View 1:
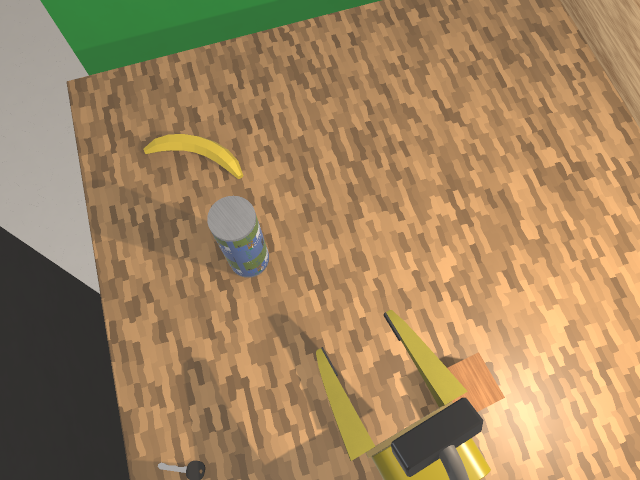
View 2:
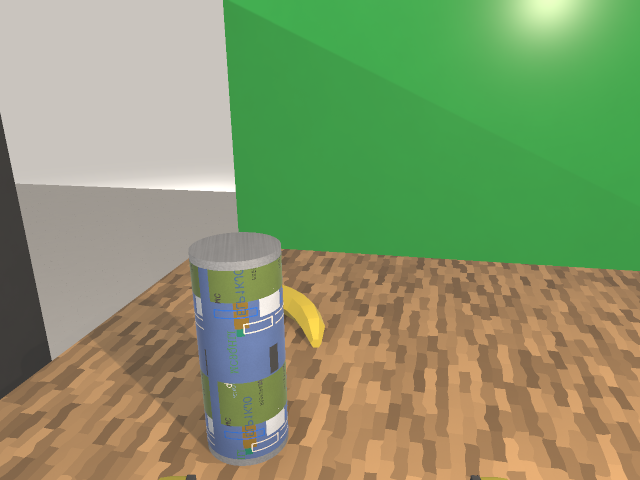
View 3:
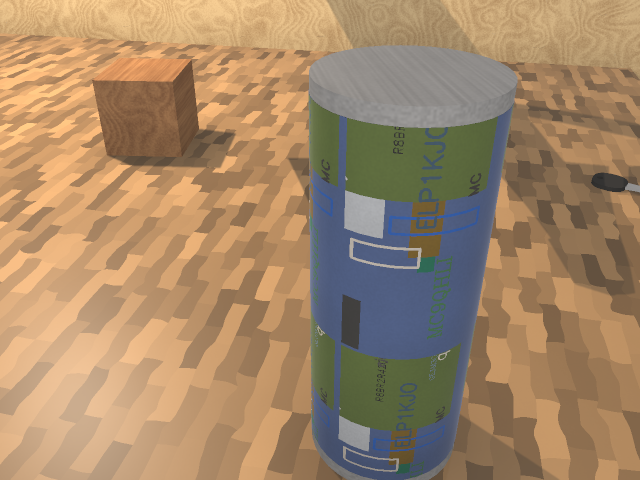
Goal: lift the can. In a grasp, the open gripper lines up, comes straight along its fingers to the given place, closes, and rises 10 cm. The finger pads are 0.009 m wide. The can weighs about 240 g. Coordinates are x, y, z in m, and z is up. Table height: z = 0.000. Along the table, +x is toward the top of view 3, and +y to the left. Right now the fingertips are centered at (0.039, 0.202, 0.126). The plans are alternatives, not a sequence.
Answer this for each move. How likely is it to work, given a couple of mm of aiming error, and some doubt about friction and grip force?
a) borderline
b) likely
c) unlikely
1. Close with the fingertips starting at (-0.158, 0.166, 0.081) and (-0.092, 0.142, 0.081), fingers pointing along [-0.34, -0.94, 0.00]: a
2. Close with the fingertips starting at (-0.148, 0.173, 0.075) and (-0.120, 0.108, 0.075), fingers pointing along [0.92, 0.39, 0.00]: b
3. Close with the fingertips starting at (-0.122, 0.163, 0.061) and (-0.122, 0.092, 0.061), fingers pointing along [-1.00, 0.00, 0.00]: c
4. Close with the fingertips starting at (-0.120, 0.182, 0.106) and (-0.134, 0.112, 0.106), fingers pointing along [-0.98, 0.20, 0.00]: b
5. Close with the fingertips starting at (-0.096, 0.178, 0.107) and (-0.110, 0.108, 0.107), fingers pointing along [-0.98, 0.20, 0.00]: c
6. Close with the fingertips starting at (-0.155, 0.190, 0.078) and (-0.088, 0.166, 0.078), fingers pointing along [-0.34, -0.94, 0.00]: c
